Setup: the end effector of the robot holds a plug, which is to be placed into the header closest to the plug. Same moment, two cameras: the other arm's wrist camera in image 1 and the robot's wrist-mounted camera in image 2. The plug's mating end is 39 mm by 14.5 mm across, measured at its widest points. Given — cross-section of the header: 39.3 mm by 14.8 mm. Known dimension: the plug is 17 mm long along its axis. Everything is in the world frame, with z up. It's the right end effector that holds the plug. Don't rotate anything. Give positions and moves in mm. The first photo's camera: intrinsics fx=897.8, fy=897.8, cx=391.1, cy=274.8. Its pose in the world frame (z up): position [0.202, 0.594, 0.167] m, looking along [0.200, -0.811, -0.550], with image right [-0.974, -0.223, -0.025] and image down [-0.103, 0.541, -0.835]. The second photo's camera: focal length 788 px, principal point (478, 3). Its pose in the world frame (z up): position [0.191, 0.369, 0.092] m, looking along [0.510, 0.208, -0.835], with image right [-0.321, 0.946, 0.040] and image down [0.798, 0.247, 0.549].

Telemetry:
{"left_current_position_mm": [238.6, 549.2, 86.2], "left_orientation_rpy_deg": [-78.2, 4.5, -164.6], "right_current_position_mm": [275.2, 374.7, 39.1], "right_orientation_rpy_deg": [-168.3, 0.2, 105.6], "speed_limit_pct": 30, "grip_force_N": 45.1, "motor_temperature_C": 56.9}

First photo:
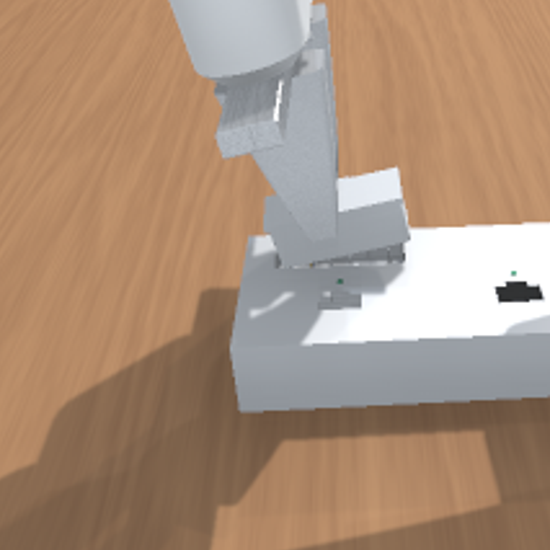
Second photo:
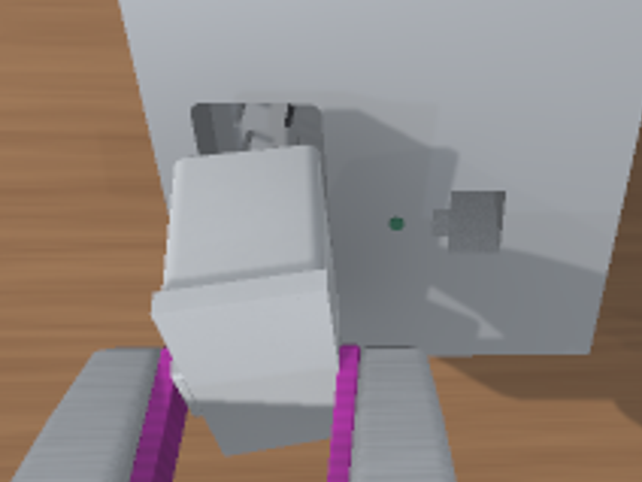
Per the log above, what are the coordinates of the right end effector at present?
[275.2, 374.7, 39.1]
